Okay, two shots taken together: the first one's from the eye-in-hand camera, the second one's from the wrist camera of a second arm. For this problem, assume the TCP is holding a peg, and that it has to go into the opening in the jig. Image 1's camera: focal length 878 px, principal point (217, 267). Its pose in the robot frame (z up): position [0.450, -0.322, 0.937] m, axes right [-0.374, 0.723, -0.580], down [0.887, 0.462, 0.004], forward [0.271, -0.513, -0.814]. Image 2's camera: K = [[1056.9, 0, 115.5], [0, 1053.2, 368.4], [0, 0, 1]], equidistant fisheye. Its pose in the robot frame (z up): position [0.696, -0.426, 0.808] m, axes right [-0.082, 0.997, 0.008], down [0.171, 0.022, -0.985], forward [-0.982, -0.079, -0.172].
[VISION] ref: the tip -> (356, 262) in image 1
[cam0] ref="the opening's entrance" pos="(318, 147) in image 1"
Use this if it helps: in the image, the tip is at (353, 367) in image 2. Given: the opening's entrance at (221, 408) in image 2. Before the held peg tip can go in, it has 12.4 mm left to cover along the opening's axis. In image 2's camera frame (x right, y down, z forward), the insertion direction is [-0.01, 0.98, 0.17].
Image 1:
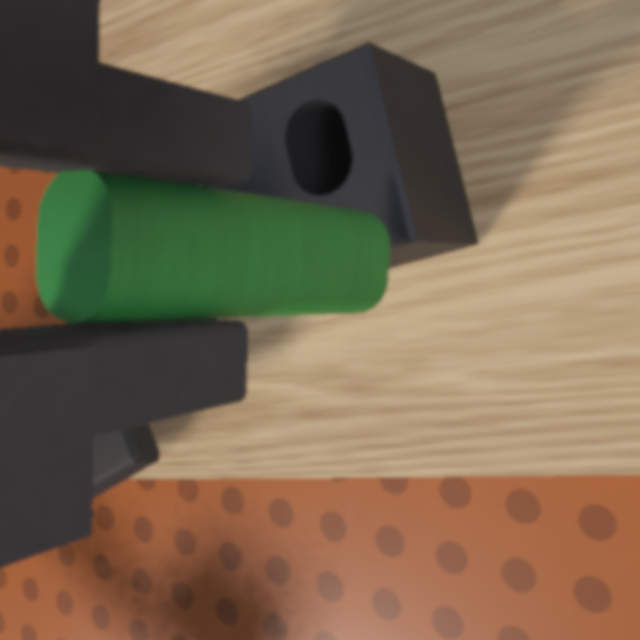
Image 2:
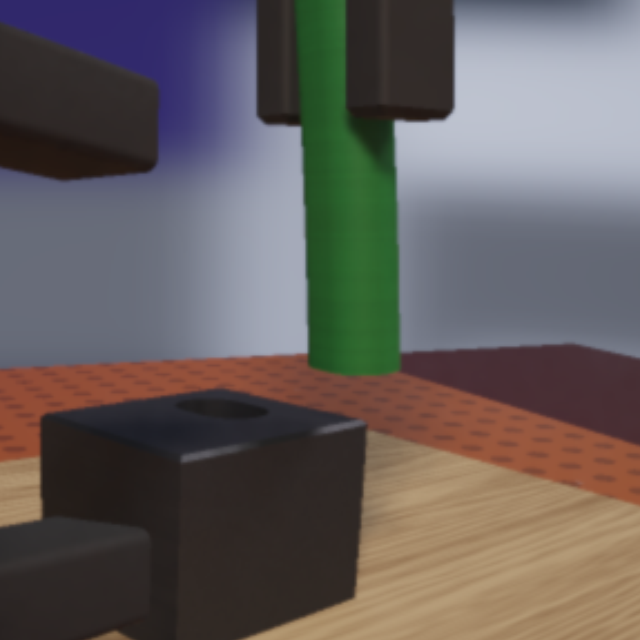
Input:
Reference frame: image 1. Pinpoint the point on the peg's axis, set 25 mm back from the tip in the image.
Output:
(289, 258)
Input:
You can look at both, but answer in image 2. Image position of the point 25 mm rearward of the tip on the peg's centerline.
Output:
(351, 243)
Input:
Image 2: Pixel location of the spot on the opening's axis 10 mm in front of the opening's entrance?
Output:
(222, 362)
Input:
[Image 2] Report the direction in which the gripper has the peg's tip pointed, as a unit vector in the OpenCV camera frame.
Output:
[0.05, 0.99, 0.16]
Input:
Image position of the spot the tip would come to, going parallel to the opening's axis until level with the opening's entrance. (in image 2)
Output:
(350, 427)
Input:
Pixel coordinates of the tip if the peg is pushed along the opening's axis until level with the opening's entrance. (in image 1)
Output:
(382, 262)
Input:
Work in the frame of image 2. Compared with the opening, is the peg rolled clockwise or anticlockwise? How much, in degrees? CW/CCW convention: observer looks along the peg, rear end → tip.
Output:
Clockwise, 16 degrees
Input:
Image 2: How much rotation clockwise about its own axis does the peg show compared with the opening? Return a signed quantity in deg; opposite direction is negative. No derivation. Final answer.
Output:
16
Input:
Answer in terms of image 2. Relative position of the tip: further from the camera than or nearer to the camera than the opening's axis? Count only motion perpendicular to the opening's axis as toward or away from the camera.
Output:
Nearer
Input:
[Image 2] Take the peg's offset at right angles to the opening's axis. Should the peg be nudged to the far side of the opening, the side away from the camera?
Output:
Yes
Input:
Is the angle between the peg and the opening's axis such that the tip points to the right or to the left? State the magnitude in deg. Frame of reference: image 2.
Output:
Right, 3 degrees
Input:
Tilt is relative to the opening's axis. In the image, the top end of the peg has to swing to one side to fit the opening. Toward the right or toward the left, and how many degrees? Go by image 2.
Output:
Toward the right, 3°
